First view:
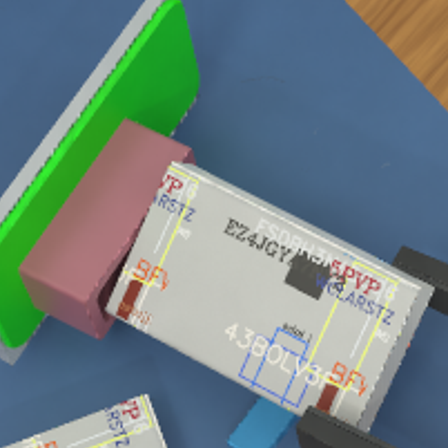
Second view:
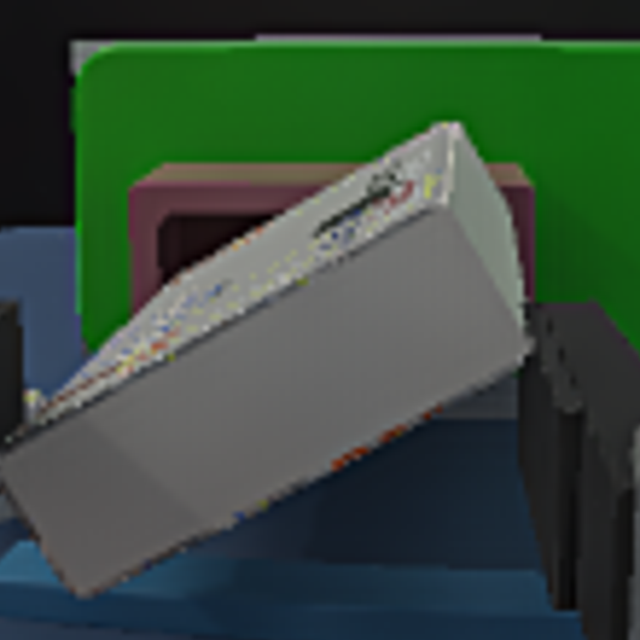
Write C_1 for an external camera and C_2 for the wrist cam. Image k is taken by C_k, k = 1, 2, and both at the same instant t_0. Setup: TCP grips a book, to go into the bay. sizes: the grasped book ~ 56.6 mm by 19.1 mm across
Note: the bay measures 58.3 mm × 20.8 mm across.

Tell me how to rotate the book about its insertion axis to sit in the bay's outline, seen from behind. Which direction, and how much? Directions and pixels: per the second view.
Clockwise, 30 degrees

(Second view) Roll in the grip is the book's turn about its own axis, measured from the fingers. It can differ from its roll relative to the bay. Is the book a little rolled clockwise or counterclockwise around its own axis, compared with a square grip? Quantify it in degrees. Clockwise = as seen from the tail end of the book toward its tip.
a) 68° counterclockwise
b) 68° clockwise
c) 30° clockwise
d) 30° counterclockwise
d

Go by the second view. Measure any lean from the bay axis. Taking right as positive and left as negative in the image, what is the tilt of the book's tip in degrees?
2°

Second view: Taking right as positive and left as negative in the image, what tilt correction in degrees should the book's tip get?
-2°

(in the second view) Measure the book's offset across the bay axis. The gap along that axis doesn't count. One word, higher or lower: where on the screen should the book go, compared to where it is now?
lower

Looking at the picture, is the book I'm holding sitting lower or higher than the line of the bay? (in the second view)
higher

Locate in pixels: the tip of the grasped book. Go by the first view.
(148, 237)

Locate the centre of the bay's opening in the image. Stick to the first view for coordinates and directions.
(146, 244)

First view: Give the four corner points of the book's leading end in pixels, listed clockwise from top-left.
(170, 161), (192, 164), (127, 311), (103, 312)

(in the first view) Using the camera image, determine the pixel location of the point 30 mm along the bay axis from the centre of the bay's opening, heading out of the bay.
(220, 280)

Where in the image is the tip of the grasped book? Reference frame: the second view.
(335, 250)

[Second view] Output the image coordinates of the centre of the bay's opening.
(330, 273)

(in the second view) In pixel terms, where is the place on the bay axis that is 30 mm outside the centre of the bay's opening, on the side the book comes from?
(317, 311)

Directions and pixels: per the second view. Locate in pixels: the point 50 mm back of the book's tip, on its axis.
(301, 314)

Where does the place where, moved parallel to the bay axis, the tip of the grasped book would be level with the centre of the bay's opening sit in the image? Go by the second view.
(336, 249)

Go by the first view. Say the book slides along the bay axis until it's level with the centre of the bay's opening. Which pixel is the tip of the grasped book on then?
(146, 236)

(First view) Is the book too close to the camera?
Yes.

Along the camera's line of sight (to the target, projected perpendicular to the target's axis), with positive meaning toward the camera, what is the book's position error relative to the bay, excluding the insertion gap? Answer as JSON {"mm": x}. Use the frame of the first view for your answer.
{"mm": 3.6}

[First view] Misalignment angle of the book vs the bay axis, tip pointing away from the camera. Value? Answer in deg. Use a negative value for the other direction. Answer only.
1
